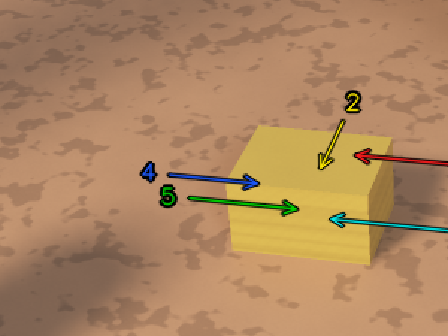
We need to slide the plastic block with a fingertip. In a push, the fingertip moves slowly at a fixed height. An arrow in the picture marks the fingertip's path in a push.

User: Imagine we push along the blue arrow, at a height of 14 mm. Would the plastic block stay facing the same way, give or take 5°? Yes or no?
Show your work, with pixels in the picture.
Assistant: The push goes from (169, 174) to (256, 183).
In the picture, it goes mostly right.
The center of mass is at (313, 193). Projected to the push's height, it's at (312, 188).
The push's line passes through the center of mass.
Pushing right, through the center of mass, slides it with almost no turn.
Answer: Yes
